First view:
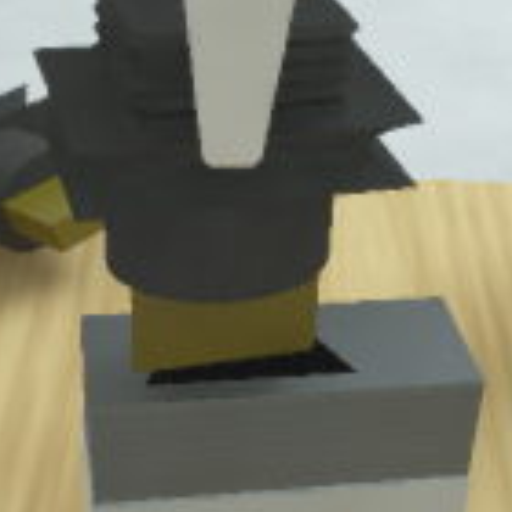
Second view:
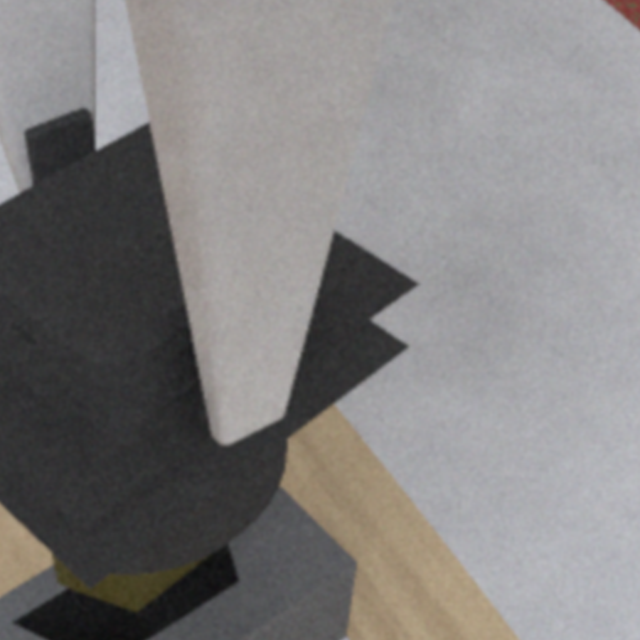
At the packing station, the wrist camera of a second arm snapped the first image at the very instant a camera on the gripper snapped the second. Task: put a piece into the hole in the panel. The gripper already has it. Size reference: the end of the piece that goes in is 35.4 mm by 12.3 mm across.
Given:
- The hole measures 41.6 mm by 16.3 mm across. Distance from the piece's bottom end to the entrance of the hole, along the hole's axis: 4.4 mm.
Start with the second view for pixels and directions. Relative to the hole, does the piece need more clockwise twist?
Yes.
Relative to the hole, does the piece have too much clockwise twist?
No.
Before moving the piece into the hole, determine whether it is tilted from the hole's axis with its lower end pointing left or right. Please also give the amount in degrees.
1° left
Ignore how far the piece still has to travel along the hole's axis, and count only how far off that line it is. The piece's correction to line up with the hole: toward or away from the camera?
Toward
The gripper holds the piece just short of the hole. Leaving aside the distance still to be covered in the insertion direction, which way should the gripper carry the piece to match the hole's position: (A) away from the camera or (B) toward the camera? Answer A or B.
B
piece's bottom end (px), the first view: [216, 344]
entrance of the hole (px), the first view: [245, 354]
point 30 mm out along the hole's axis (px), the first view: [251, 220]
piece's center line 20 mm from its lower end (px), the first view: [218, 254]
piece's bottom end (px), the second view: [165, 548]
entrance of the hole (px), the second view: [144, 590]
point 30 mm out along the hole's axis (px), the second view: [130, 474]
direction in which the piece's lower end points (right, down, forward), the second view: [0.03, 0.56, 0.83]
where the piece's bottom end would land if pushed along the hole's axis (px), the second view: [167, 563]
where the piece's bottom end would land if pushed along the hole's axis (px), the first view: [216, 362]
